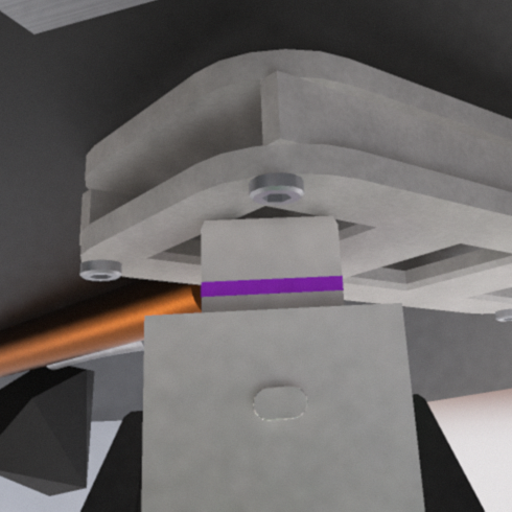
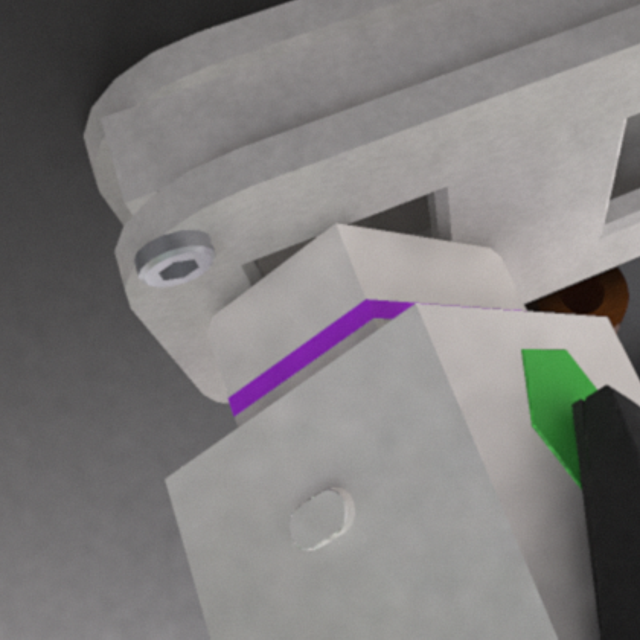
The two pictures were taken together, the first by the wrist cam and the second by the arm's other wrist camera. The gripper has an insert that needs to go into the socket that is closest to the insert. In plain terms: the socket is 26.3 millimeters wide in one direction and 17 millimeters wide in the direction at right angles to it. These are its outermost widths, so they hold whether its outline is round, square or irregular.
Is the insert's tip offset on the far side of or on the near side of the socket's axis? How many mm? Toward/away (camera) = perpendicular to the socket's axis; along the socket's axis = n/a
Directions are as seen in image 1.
1.7 mm to the near side

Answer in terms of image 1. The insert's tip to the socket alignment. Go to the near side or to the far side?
far side

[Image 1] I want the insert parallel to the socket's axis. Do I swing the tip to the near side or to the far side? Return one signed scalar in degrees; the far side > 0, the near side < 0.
+1.1

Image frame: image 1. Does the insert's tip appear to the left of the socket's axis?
no

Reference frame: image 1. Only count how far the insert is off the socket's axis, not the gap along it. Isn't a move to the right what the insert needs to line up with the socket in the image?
No

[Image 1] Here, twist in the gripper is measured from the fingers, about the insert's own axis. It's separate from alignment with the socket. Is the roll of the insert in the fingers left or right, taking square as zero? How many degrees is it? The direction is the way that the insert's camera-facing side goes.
4.4° right

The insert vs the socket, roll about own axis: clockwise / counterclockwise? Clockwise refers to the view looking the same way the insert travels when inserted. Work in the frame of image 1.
counterclockwise

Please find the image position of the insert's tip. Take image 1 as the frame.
(265, 242)

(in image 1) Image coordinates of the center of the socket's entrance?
(257, 243)

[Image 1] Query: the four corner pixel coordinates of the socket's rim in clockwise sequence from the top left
(156, 257), (266, 209), (366, 228), (250, 269)

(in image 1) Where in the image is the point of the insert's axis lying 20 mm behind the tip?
(272, 396)

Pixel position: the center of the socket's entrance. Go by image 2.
(362, 283)

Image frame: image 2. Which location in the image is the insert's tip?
(360, 280)

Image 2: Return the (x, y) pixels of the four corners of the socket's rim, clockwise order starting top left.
(254, 265), (437, 195), (448, 297), (300, 356)

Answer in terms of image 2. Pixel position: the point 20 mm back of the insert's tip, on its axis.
(440, 478)

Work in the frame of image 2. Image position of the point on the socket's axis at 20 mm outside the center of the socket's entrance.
(437, 478)

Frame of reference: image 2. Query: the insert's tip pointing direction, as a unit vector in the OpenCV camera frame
[-0.41, -0.80, 0.45]

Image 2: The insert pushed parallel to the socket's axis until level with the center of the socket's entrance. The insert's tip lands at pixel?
(359, 276)

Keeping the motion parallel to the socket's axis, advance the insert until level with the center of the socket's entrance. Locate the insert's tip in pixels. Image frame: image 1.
(265, 239)
